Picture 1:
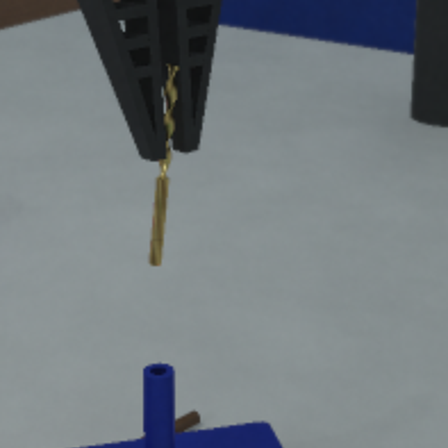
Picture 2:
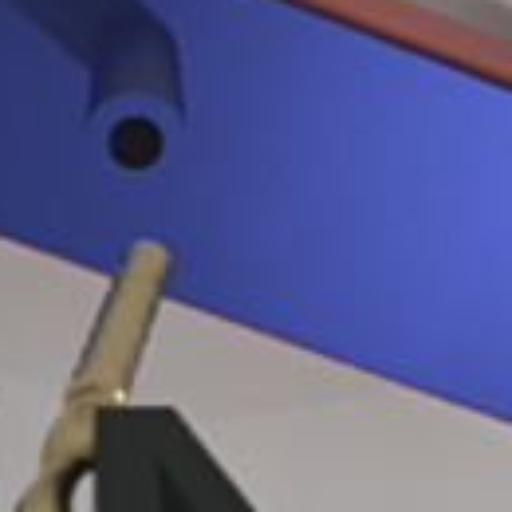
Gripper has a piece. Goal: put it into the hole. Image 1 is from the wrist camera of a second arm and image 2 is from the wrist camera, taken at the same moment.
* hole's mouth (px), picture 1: [158, 370]
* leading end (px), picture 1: [155, 264]
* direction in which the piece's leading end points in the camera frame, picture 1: [-0.11, 0.97, 0.23]
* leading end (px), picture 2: [146, 263]
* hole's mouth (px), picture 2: [135, 142]
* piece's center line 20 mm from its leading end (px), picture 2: [105, 373]
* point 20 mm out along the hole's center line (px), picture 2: [135, 208]
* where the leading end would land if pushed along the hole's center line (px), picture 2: [144, 143]
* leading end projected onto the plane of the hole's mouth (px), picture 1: [156, 371]
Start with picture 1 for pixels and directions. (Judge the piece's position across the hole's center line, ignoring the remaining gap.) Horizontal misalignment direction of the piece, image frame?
left
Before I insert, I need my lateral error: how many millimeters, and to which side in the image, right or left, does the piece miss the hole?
0.7 mm, left
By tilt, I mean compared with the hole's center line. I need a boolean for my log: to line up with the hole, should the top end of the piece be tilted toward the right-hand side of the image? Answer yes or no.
no
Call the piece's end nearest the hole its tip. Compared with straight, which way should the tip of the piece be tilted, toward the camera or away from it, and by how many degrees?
Away from the camera, 5°
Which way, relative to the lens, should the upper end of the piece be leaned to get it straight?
Toward the lens
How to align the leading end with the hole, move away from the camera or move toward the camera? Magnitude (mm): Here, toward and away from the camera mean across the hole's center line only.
0.3 mm away
